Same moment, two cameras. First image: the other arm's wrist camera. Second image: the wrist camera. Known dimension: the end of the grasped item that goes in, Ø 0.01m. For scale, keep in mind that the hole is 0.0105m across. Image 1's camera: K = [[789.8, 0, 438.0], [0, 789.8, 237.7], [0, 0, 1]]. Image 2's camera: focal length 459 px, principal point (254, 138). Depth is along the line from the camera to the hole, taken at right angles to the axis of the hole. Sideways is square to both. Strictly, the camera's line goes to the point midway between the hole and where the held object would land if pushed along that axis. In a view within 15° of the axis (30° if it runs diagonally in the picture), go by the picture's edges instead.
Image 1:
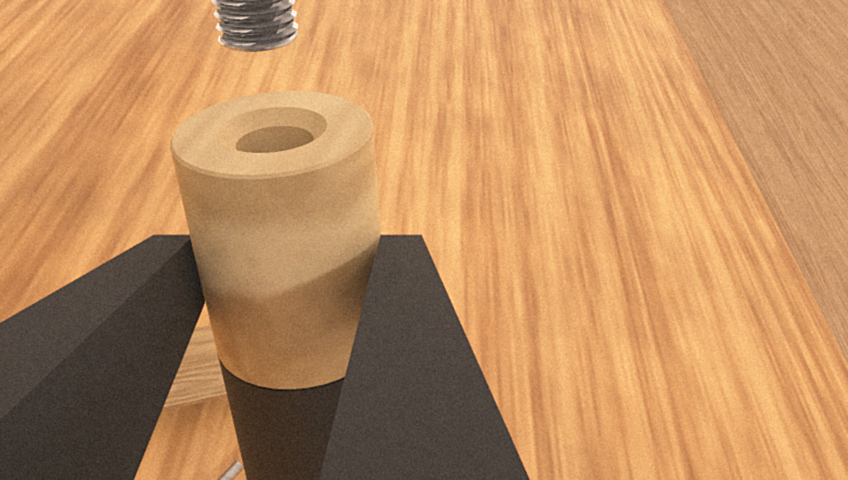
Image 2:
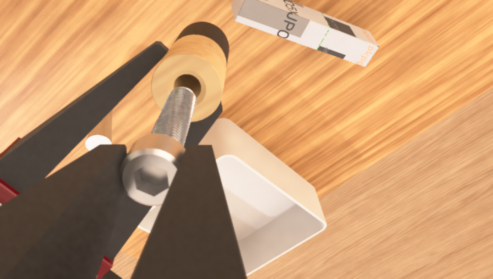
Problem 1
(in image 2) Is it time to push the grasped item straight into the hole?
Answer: Yes. It's lined up and straight, so guide it straight in.
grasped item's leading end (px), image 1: (259, 39)
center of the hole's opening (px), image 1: (272, 128)
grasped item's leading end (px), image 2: (182, 99)
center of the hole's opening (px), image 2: (186, 89)
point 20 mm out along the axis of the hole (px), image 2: (179, 107)
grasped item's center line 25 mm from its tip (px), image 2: (171, 127)
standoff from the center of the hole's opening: 12 mm
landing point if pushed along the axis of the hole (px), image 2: (186, 89)
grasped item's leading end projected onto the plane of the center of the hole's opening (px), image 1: (272, 128)
